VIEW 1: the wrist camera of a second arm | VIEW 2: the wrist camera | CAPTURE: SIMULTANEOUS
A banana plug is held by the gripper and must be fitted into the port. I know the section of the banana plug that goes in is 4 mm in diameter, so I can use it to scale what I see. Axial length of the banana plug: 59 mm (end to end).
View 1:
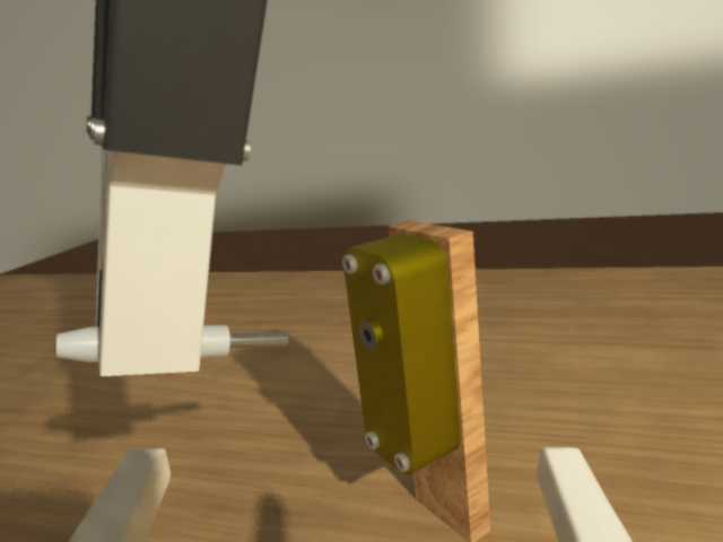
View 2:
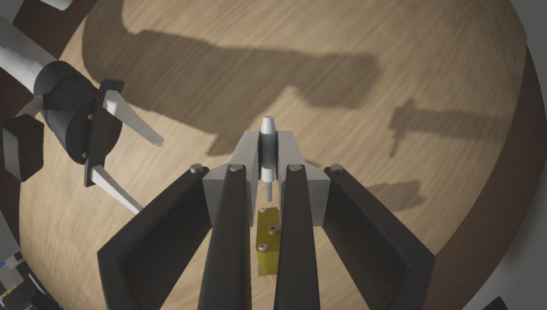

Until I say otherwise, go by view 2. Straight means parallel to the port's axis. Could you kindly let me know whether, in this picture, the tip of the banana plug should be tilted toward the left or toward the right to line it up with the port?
The tip should be tilted toward the right.
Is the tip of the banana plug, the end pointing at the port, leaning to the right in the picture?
No
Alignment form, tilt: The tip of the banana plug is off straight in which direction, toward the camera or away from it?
The tip is off straight by 15° away from the camera.
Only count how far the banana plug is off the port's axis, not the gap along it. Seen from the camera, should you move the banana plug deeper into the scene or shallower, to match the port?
Deeper
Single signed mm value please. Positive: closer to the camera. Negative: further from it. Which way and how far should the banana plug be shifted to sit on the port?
-7.8
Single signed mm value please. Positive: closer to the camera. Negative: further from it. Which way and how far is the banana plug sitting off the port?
7.8
